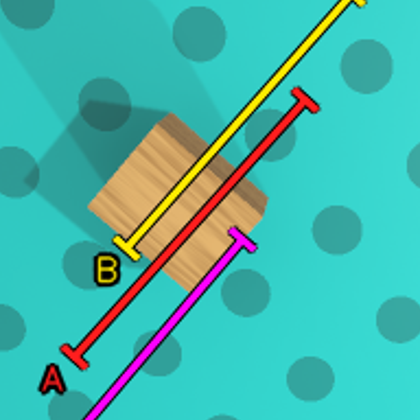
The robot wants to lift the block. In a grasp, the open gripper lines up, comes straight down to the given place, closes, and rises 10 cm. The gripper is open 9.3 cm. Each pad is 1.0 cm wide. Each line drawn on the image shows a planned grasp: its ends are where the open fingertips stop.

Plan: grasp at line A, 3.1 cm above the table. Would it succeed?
No
